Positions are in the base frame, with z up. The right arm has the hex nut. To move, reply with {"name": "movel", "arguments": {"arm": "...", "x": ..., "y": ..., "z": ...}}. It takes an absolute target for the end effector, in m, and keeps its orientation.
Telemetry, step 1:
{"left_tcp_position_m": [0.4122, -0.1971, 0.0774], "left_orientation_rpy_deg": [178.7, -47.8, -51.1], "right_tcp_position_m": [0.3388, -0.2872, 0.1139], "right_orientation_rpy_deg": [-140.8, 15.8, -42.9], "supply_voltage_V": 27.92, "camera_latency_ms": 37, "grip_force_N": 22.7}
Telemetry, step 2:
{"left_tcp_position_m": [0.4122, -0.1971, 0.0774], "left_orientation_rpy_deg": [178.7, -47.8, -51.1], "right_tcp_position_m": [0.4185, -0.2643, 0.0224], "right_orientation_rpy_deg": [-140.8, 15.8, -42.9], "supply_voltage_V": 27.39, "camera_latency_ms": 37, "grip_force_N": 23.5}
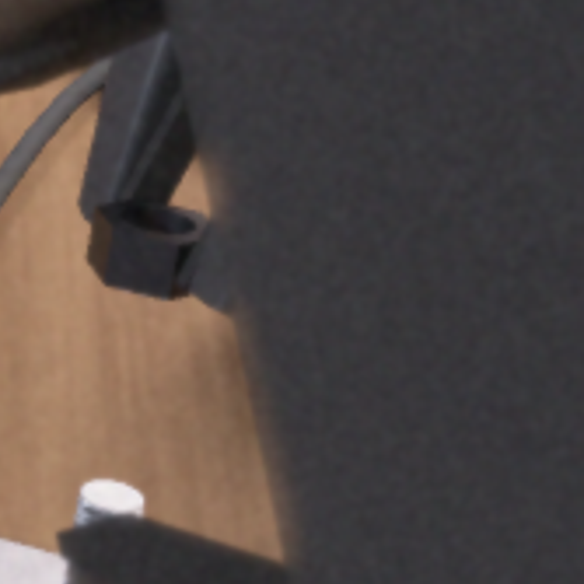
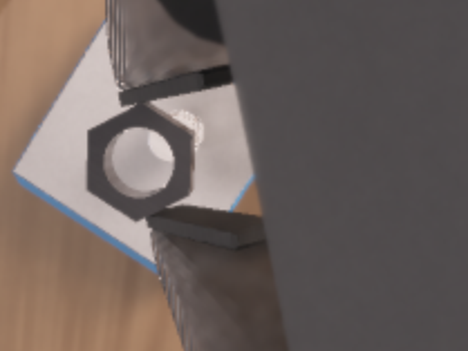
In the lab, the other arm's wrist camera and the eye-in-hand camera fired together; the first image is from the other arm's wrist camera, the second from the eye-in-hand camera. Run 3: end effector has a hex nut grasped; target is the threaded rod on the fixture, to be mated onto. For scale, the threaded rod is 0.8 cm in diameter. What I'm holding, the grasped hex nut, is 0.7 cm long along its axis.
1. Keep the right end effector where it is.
{"name": "movel", "arguments": {"arm": "right", "x": 0.4185, "y": -0.2643, "z": 0.0224}}

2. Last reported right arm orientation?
[-140.8, 15.8, -42.9]
